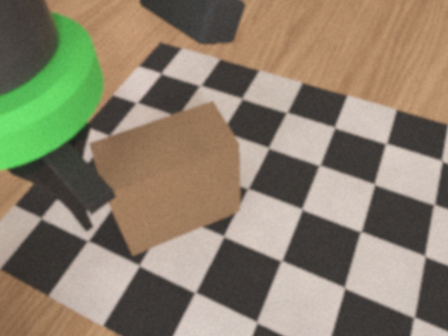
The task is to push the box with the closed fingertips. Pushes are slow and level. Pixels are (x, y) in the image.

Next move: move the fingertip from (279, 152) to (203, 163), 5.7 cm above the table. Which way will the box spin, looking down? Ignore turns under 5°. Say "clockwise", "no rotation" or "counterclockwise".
no rotation
